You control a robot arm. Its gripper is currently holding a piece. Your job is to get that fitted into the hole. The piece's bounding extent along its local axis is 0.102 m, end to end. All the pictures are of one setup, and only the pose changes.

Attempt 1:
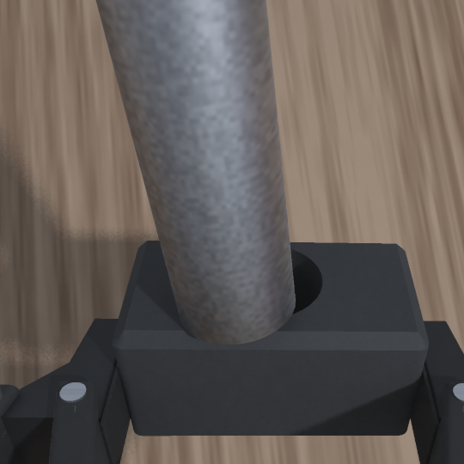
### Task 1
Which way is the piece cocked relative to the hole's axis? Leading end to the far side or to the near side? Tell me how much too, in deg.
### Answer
near side, 2°
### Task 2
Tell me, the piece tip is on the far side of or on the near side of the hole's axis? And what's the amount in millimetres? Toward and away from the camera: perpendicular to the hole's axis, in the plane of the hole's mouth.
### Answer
near side, 9 mm
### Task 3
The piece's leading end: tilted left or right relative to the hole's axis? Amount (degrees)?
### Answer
right, 6°
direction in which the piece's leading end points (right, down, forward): [0.07, 0.75, 0.65]

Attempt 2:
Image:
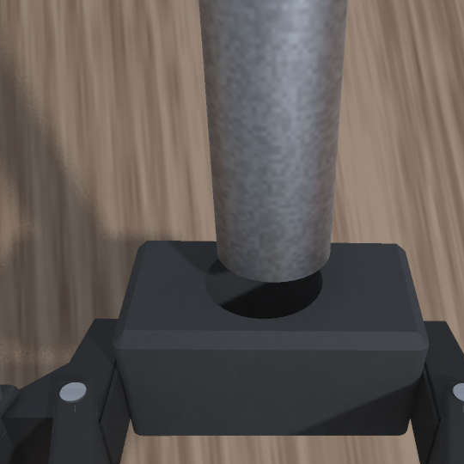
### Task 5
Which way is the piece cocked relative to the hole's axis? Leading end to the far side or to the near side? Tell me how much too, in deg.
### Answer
near side, 3°
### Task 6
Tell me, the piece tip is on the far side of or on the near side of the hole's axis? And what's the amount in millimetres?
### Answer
far side, 1 mm
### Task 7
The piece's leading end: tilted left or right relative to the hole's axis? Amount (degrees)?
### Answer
0°
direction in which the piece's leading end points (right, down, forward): [-0.03, 0.76, 0.65]

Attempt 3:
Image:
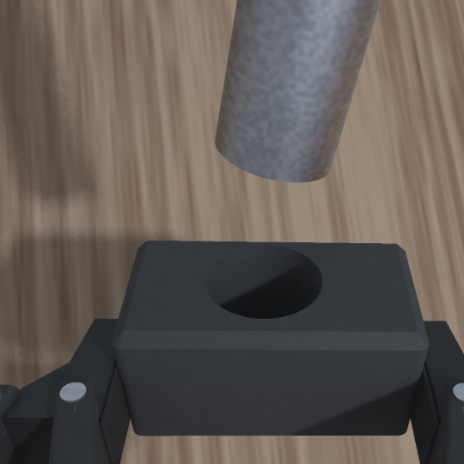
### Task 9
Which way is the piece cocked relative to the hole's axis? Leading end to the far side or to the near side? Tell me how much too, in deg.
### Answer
near side, 2°
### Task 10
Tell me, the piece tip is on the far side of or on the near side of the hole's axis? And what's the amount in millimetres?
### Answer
far side, 8 mm
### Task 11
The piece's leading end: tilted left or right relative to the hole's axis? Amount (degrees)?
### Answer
left, 12°
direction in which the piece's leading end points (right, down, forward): [-0.23, 0.74, 0.63]

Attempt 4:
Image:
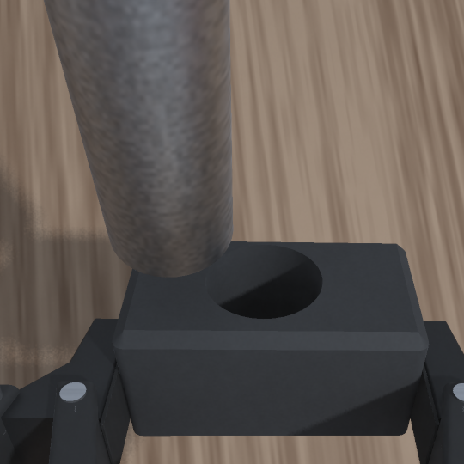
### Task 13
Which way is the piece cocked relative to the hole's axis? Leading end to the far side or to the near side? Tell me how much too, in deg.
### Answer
far side, 14°
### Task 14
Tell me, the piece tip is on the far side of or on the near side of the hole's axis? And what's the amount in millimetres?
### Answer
near side, 2 mm
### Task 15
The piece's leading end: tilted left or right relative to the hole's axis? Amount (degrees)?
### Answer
left, 1°
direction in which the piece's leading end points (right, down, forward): [-0.08, 0.55, 0.83]

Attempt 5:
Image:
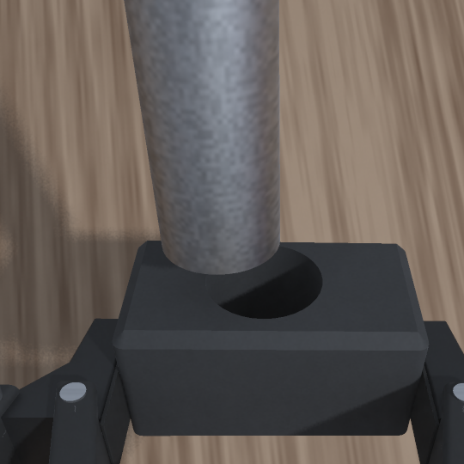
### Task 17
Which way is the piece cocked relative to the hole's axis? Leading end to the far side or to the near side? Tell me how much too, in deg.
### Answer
near side, 2°
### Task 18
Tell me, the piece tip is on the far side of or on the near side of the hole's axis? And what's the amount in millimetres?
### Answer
near side, 1 mm
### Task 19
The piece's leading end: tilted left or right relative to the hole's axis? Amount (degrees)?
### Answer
right, 1°
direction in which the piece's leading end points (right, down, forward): [-0.02, 0.76, 0.65]

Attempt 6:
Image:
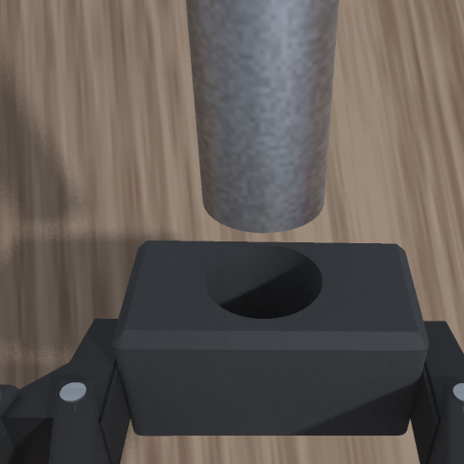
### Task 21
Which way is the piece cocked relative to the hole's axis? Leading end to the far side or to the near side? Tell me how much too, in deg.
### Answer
0°
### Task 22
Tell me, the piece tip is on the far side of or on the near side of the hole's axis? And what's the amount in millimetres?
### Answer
0 mm
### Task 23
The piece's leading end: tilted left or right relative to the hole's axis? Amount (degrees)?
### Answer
0°
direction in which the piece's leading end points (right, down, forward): [-0.03, 0.73, 0.68]

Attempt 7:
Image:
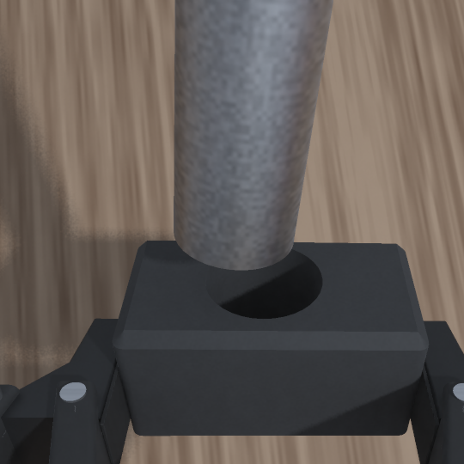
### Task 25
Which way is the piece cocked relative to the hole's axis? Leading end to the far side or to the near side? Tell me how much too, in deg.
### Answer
0°
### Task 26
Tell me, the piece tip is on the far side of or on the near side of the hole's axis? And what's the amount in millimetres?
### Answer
near side, 3 mm
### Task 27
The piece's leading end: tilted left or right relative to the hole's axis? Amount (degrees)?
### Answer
left, 6°
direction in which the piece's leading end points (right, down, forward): [-0.14, 0.74, 0.66]

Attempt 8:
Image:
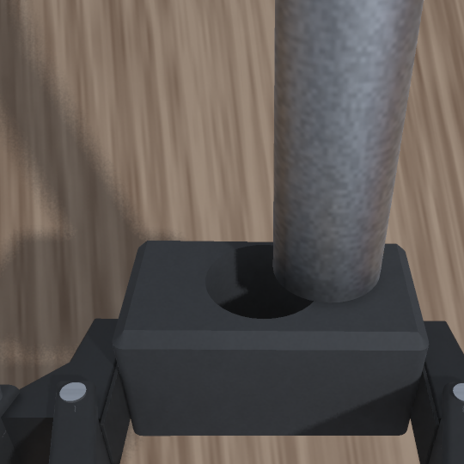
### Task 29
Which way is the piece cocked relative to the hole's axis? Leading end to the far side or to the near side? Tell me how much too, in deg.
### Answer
0°
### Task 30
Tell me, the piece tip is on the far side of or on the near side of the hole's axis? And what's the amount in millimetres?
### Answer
far side, 3 mm
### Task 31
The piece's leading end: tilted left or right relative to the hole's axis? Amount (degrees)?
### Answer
0°
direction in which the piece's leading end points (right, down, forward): [-0.03, 0.73, 0.68]
